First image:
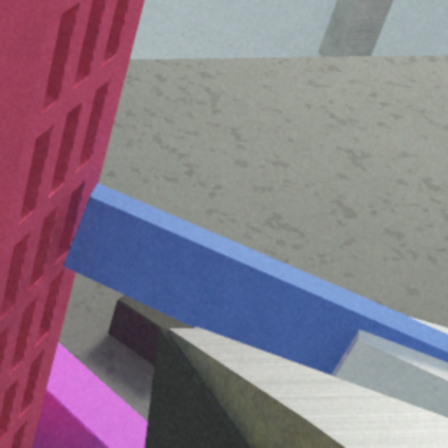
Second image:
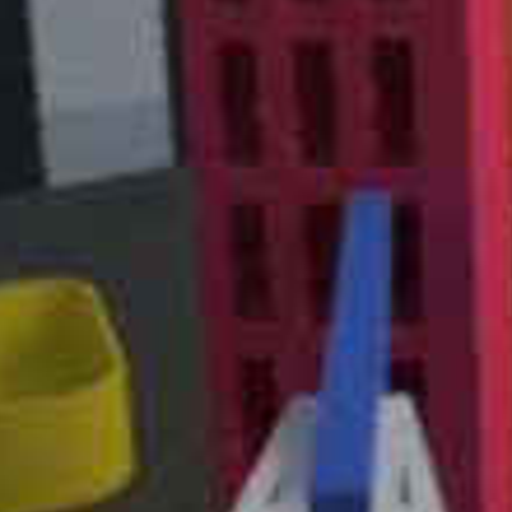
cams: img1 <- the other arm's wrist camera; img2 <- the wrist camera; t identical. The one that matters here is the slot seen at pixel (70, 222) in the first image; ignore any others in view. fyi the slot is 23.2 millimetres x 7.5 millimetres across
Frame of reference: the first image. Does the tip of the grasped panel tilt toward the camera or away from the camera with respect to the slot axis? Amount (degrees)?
11° toward

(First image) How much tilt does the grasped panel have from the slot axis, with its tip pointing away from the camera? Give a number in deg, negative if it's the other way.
-11
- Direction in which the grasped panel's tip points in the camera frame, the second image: [-0.04, -0.27, 0.96]

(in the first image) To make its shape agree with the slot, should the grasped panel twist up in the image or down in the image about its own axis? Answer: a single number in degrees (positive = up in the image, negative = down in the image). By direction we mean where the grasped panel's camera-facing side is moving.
-3

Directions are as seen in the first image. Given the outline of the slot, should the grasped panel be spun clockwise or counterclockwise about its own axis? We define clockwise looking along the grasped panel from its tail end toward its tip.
Counterclockwise
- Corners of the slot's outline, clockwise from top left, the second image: [376, 204], [417, 204], [422, 327], [382, 326]

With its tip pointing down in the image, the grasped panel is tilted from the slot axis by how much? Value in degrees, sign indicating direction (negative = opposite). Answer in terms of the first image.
2

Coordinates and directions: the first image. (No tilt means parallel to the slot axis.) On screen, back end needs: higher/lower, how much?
Lower, 2°
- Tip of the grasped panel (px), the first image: [79, 225]
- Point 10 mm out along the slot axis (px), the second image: [388, 284]
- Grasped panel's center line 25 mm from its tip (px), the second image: [364, 313]
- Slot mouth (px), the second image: [399, 266]
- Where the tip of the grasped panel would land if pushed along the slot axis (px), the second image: [374, 244]

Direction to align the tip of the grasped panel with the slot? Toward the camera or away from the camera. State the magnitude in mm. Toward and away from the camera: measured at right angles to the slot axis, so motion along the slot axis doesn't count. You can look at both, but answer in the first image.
6 mm away

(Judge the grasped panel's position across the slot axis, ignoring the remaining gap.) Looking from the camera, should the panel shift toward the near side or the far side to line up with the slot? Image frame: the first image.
Far side
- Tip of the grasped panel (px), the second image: [370, 251]
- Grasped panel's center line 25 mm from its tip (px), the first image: [177, 268]
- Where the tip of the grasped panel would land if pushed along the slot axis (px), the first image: [65, 218]
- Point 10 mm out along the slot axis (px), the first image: [105, 240]

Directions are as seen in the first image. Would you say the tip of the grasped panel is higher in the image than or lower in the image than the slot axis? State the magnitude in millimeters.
1 mm higher

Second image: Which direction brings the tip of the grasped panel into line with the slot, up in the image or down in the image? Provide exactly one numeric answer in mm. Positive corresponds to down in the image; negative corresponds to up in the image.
4

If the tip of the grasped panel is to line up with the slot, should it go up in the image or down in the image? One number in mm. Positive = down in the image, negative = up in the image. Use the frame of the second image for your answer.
4
